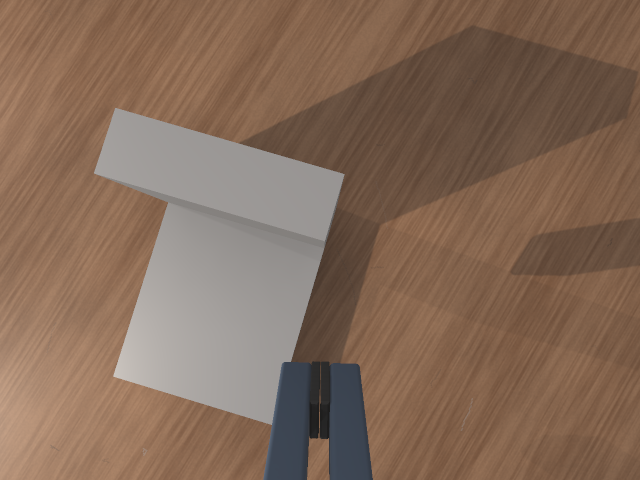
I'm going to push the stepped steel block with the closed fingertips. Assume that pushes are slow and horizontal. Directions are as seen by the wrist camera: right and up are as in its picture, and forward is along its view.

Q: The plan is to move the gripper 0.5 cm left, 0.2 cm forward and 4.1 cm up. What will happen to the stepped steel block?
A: It slides, and turns counterclockwise by about 15° (seen from above).
